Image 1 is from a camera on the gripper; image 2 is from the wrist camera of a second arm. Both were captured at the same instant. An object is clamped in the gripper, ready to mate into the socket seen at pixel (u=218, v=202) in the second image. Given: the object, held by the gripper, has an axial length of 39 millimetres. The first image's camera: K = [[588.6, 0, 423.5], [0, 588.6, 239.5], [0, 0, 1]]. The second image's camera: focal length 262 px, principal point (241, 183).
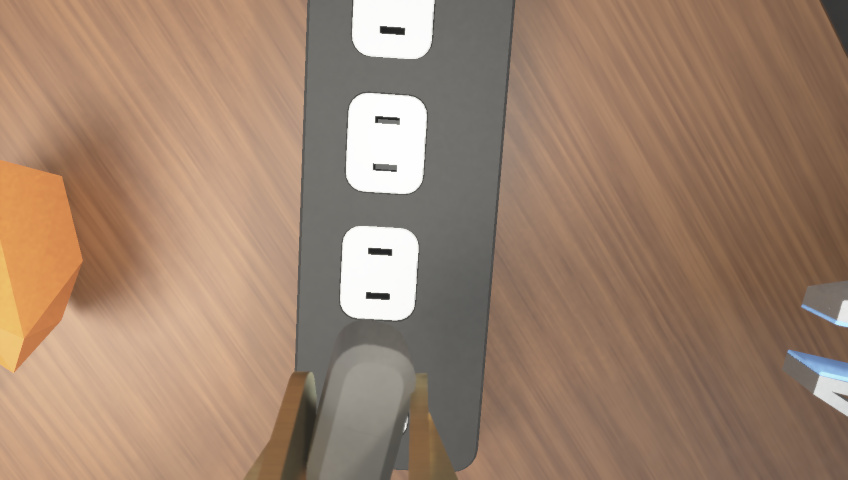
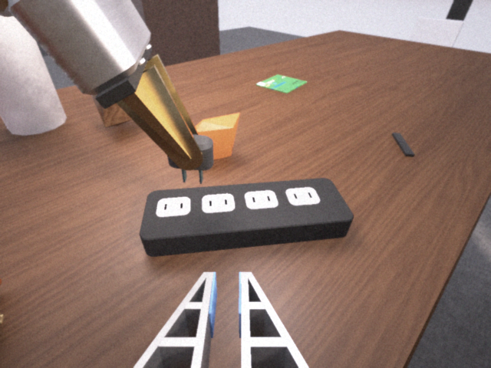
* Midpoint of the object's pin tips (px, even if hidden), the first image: (359, 363)
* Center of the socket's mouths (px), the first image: (379, 274)
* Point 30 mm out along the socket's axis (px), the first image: (372, 300)
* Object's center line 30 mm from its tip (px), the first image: (360, 413)
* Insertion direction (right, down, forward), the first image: [-0.03, -0.15, 0.99]
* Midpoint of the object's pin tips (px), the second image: (193, 180)
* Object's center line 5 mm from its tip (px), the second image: (192, 176)
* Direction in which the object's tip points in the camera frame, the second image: [-0.05, 0.72, 0.70]
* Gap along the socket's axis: 22.4 mm
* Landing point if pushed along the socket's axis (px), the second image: (196, 202)
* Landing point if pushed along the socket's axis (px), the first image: (365, 335)
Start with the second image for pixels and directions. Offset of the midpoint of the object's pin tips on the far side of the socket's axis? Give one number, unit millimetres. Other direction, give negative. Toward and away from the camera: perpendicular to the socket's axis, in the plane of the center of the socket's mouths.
3.5
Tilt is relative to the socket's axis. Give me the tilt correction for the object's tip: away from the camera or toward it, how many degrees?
Toward the camera, 5°
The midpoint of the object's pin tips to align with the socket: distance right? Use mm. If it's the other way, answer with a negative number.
17.9
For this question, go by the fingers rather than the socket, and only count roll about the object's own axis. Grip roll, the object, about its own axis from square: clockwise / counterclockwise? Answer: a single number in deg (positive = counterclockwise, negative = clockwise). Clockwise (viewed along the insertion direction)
-14
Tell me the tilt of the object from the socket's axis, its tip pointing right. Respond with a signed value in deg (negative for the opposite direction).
-1
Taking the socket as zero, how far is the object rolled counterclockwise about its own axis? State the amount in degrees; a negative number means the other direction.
-11
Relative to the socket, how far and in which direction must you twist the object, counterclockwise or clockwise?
Twist it 11° counterclockwise.
